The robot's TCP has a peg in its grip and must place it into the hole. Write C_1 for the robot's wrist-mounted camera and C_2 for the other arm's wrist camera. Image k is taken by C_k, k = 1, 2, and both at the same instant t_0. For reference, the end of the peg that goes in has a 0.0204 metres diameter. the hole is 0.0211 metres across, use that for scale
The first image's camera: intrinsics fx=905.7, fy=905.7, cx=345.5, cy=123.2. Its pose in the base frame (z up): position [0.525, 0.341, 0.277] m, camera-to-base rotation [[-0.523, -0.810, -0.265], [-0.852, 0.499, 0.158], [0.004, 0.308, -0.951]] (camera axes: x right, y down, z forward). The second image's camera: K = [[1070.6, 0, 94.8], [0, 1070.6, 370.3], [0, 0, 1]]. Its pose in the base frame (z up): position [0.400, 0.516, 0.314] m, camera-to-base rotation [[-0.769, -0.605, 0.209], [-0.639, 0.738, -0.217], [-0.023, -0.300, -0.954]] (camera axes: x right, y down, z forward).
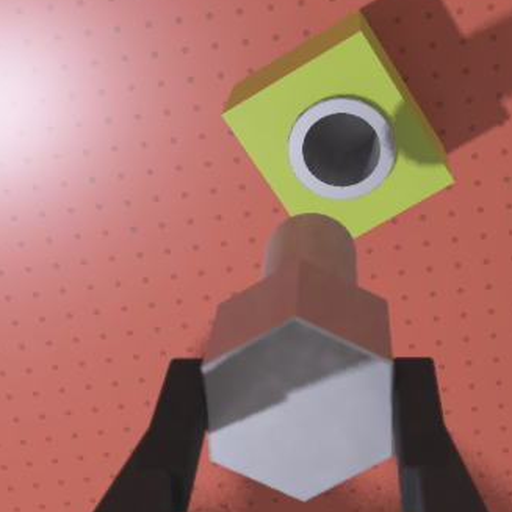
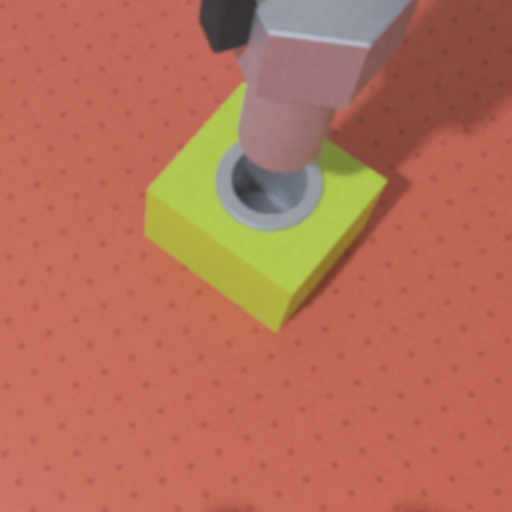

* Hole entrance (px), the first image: [341, 150]
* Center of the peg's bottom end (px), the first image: [311, 254]
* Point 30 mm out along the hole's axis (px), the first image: [341, 193]
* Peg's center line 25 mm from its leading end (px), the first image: [307, 310]
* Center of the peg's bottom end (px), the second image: [281, 132]
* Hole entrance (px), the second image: [269, 179]
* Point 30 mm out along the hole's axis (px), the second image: [285, 122]
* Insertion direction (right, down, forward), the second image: [0.02, 0.30, 0.95]
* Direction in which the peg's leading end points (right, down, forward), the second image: [0.02, 0.30, 0.95]
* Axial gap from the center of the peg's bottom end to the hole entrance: 44 mm
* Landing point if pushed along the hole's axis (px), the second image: [258, 216]
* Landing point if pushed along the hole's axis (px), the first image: [316, 182]
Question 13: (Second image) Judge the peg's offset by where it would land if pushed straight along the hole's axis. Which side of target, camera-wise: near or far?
Near.
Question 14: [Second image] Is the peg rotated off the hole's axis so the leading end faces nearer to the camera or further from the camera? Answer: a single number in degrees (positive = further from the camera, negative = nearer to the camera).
0
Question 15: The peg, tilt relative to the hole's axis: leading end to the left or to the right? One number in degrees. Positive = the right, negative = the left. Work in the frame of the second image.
0
